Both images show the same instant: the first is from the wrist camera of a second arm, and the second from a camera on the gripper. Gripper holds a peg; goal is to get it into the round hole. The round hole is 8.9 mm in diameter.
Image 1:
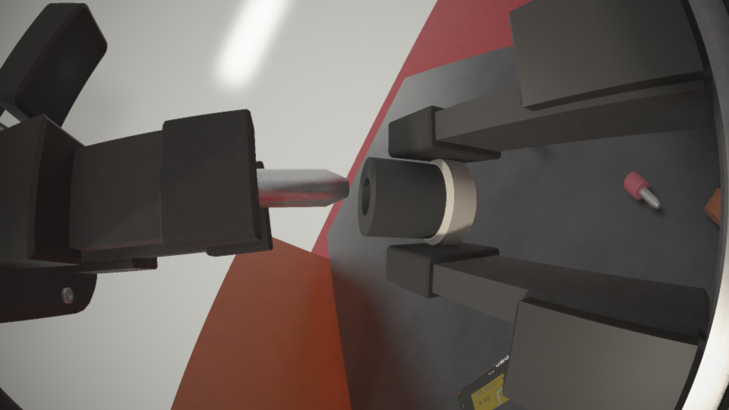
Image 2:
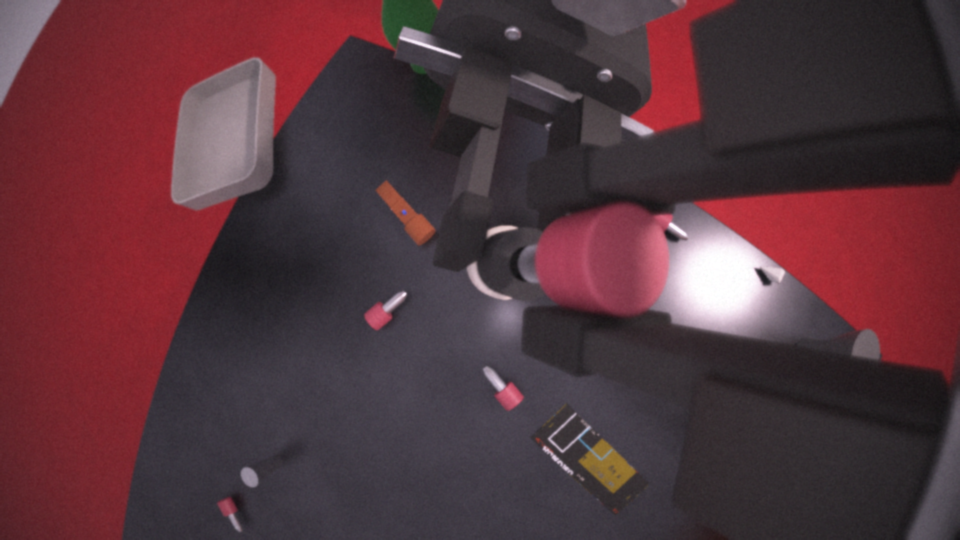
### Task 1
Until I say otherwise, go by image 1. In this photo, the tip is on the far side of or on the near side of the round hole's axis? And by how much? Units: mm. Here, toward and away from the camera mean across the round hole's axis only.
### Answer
0 mm
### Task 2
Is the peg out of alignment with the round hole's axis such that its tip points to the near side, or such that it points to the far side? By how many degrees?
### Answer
Far side, 4°
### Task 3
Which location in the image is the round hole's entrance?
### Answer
(365,196)
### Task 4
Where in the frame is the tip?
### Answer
(347,187)
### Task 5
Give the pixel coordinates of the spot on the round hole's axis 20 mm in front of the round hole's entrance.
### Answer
(278,190)
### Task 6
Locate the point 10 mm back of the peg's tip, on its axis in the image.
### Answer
(303,188)
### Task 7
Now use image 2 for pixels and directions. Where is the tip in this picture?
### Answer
(526,264)
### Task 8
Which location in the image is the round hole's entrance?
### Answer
(526,264)
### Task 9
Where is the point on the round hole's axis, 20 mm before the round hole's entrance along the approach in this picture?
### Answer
(560,266)
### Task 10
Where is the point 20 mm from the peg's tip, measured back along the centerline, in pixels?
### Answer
(570,262)
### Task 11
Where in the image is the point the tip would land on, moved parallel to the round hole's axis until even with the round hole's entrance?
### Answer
(520,263)
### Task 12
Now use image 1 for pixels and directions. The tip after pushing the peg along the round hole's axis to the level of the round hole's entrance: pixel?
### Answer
(365,189)
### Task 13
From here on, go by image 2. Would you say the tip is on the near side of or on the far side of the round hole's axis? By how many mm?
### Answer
Near side, 2 mm
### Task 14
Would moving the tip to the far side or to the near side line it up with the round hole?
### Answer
Far side
